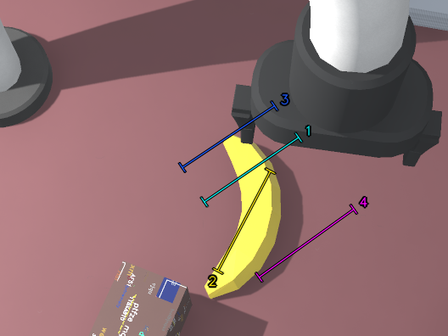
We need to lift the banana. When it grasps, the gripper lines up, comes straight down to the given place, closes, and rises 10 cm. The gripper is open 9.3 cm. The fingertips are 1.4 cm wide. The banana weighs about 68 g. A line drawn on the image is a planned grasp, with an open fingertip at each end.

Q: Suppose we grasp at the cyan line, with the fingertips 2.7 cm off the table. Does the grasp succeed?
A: No
